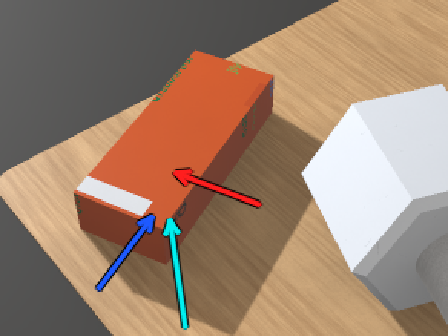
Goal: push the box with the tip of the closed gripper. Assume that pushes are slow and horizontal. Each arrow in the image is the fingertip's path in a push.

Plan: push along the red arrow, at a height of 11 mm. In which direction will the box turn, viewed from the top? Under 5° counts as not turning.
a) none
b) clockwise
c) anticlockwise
b

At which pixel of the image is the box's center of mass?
(182, 148)

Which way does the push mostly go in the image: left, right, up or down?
left

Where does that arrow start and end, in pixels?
From (258, 204) to (176, 173)
